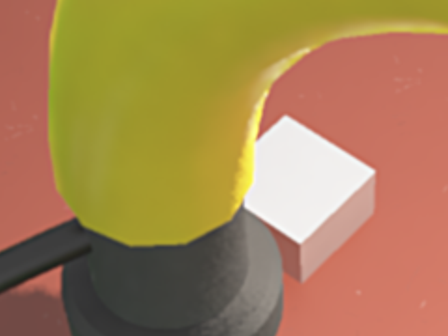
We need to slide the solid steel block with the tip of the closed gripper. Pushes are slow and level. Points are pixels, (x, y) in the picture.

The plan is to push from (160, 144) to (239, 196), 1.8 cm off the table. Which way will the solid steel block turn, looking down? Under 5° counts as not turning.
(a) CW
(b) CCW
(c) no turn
b
